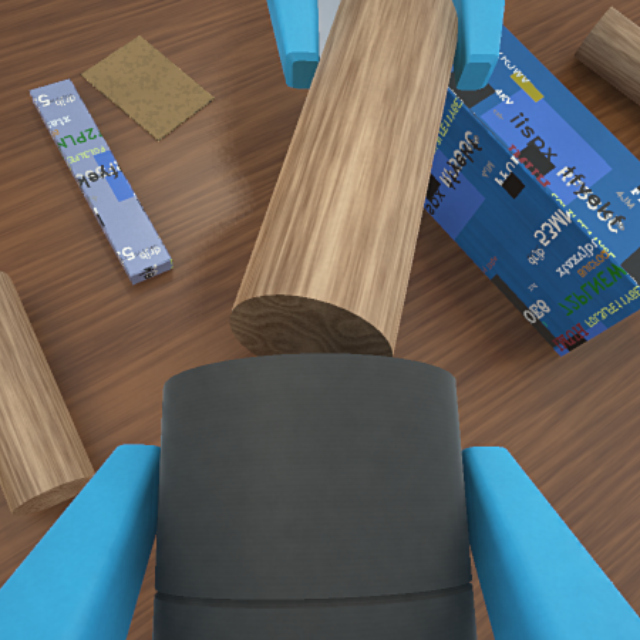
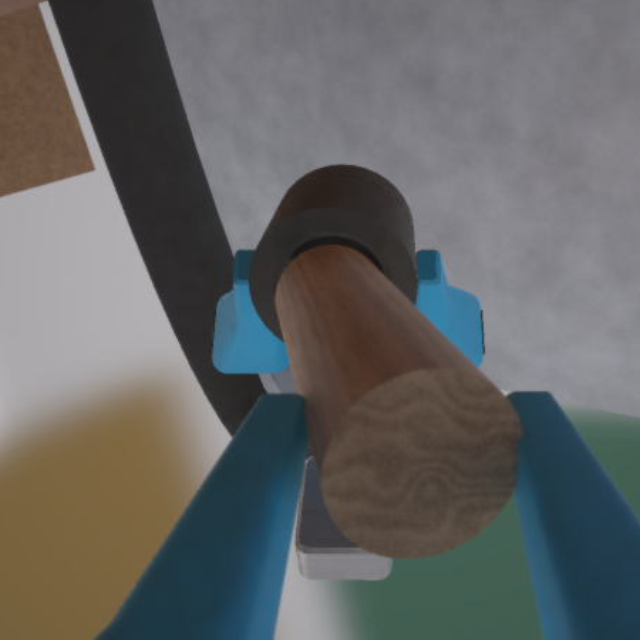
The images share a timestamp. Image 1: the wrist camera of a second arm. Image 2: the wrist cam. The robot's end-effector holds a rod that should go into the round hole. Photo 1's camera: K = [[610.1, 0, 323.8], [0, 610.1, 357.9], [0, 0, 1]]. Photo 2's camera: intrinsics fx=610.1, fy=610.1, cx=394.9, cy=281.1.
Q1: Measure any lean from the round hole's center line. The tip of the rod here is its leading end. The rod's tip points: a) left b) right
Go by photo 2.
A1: a
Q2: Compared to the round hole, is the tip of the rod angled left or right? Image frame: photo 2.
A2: Left.
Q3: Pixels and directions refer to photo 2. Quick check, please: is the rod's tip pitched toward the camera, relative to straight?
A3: No
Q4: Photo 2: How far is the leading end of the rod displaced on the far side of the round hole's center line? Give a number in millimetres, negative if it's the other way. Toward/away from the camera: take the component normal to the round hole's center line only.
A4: -1.3
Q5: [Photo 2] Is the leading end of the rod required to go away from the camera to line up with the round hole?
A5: Yes
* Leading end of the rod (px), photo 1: x=310, y=342
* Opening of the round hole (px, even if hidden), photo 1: x=310, y=391
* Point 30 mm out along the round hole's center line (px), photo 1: x=306, y=213
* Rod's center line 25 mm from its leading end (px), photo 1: x=343, y=221
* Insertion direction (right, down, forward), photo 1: [0.03, 0.97, -0.26]
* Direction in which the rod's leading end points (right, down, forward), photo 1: [-0.23, 0.87, -0.44]
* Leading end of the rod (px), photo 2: x=330, y=297
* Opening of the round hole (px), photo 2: x=333, y=287
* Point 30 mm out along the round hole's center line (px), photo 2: x=319, y=351
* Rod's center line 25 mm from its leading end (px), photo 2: x=349, y=330
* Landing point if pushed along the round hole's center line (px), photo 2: x=333, y=283
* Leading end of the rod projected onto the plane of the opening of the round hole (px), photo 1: x=311, y=393
